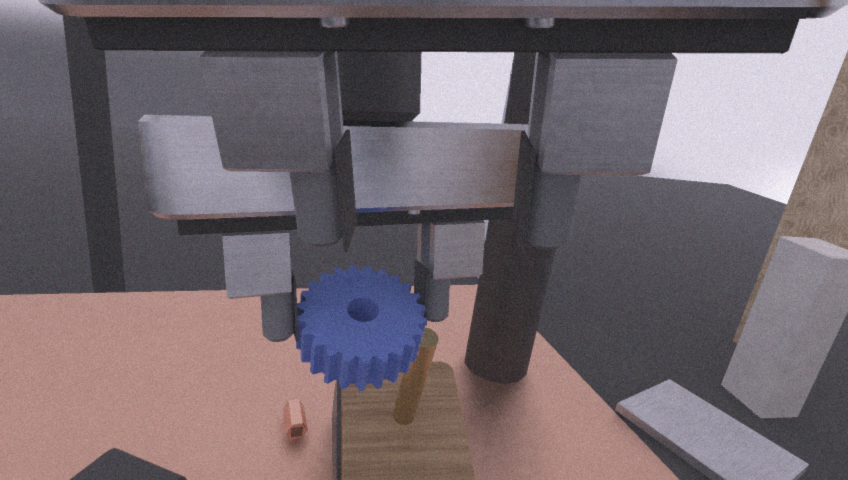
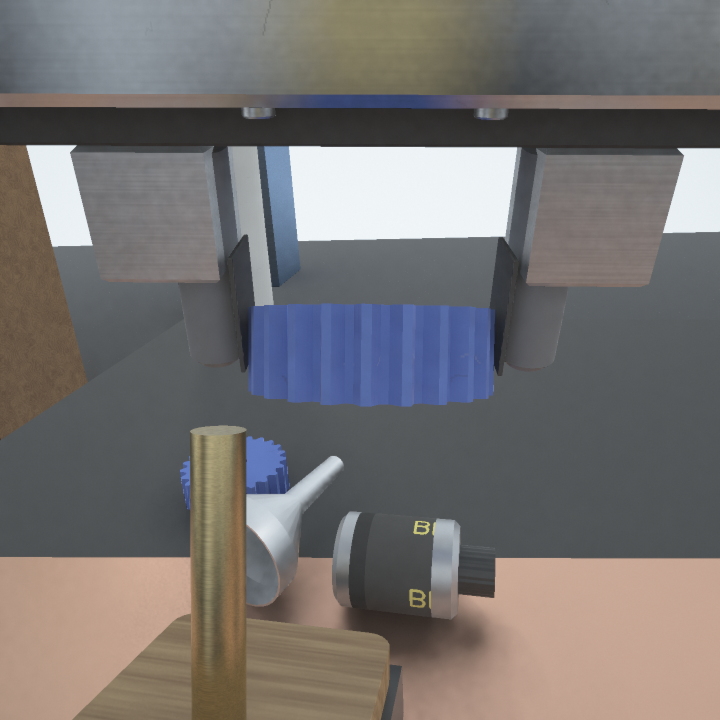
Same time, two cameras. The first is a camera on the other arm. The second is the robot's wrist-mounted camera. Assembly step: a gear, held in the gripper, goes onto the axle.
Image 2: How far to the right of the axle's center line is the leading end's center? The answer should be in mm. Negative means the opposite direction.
31.3
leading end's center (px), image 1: (358, 337)
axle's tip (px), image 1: (425, 337)
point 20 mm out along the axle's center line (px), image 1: (434, 306)
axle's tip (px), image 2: (218, 430)
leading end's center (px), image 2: (370, 390)
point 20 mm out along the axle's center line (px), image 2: (218, 333)
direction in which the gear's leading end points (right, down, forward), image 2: [-0.01, 1.00, 0.05]
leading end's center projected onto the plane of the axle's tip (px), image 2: (369, 431)
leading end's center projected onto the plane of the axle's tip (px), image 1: (356, 350)
